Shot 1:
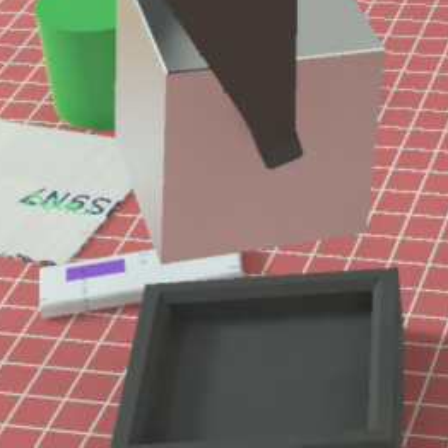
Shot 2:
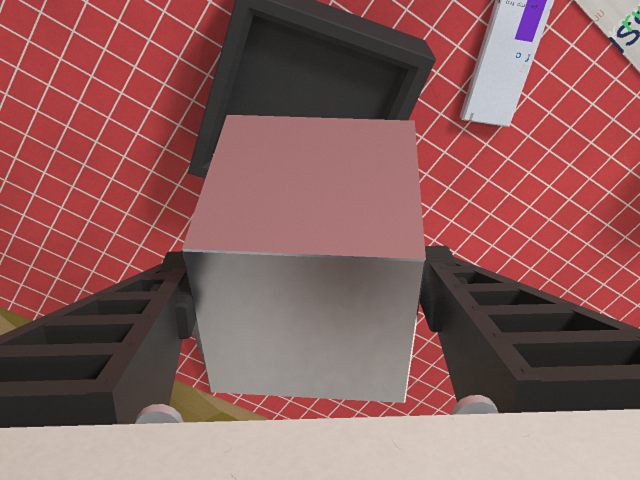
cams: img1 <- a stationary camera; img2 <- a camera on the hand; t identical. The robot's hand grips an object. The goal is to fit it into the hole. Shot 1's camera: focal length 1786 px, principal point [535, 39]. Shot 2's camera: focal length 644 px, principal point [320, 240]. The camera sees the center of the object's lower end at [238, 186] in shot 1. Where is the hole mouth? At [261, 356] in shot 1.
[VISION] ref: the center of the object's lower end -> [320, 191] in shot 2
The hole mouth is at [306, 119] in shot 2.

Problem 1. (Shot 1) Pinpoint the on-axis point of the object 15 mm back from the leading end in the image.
[241, 125]
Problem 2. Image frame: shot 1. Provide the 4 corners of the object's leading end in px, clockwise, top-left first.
[115, 141], [306, 117], [366, 234], [160, 266]
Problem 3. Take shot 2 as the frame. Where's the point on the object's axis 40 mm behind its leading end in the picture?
[306, 320]
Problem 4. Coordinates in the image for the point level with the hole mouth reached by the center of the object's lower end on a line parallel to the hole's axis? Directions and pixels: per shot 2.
[315, 122]
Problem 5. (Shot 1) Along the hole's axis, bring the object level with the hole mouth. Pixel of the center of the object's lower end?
[262, 348]
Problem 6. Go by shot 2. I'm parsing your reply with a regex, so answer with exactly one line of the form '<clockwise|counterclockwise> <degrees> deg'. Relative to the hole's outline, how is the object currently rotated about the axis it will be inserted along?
counterclockwise 20 deg
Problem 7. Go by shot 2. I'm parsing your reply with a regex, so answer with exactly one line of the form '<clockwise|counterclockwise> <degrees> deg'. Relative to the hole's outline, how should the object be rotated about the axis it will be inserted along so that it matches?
clockwise 20 deg
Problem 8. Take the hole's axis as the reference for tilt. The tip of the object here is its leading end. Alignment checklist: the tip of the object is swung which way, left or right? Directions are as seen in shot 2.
right
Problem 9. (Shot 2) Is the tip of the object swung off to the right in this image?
Yes.
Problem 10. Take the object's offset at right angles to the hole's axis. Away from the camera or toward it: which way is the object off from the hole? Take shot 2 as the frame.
away
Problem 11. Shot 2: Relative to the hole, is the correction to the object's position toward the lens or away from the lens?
Toward the lens
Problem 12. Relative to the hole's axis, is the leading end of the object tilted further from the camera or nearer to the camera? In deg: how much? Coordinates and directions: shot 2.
nearer, 8°
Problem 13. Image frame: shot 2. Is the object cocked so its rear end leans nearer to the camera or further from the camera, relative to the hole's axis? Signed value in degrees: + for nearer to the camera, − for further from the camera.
-8
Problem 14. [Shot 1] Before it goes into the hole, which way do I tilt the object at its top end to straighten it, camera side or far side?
Far side
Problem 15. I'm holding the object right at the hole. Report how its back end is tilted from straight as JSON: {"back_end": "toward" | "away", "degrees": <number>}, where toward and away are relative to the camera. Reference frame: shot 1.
{"back_end": "toward", "degrees": 4}
